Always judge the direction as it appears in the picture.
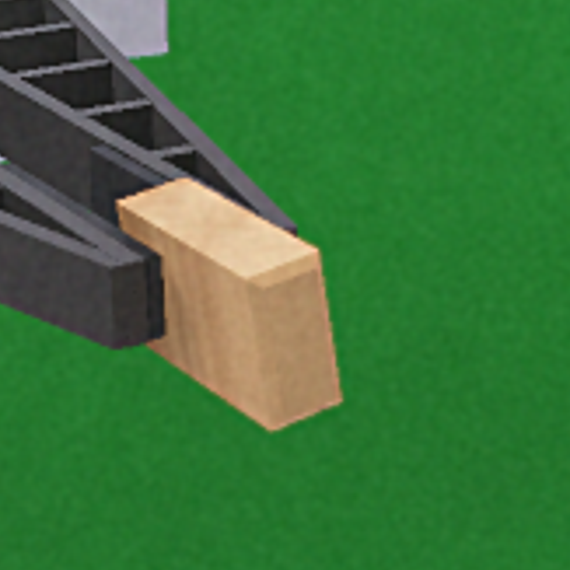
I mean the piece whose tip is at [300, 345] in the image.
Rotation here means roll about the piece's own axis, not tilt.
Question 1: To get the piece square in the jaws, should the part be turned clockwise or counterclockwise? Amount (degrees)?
8.6° clockwise
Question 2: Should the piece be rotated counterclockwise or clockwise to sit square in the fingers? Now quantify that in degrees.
8.6° clockwise
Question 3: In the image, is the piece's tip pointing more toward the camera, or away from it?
Toward
